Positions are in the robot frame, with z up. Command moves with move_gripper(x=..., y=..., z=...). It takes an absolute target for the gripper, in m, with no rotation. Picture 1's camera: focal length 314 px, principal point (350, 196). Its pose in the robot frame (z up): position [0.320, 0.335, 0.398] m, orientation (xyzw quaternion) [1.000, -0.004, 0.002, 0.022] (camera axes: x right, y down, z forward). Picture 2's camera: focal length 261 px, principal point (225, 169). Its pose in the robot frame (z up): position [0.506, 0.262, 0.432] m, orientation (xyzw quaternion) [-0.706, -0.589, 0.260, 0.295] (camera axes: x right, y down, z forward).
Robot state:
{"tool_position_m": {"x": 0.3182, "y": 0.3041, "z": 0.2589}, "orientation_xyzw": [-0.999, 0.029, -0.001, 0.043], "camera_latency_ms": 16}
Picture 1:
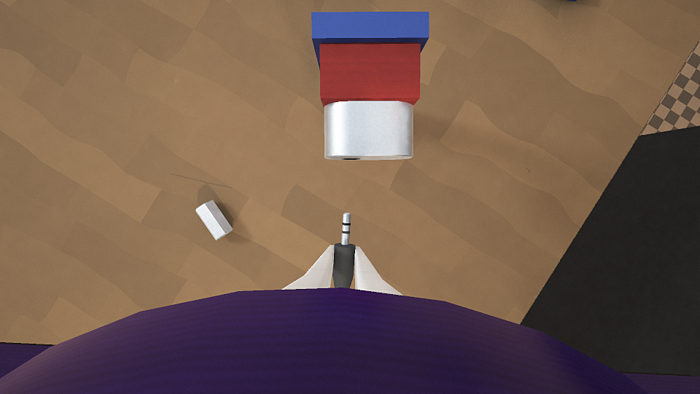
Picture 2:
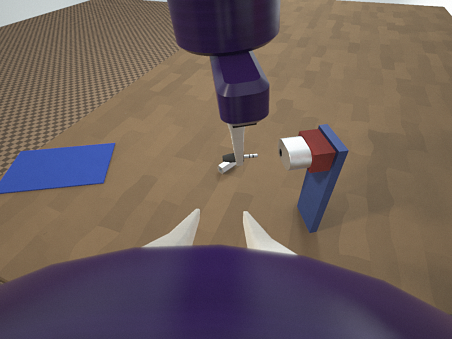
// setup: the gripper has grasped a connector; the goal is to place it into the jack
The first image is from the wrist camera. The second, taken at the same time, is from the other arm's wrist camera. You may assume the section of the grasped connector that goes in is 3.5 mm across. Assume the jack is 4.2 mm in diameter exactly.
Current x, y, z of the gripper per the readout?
{"x": 0.3182, "y": 0.3041, "z": 0.2589}
